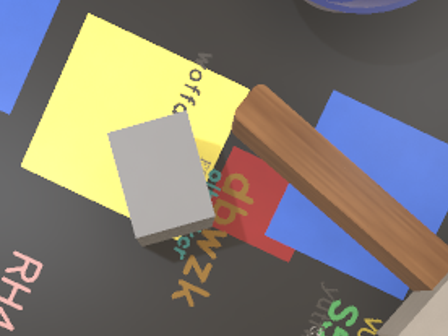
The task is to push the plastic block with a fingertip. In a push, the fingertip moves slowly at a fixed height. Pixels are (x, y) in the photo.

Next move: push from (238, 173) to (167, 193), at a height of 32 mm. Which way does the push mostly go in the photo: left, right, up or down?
left

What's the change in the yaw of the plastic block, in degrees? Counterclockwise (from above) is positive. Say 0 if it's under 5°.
-31
